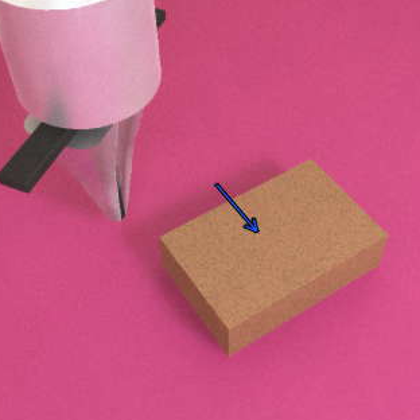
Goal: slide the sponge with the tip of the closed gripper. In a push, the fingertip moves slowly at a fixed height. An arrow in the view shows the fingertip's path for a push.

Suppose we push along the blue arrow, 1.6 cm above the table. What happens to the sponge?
It slides along with almost no turn.
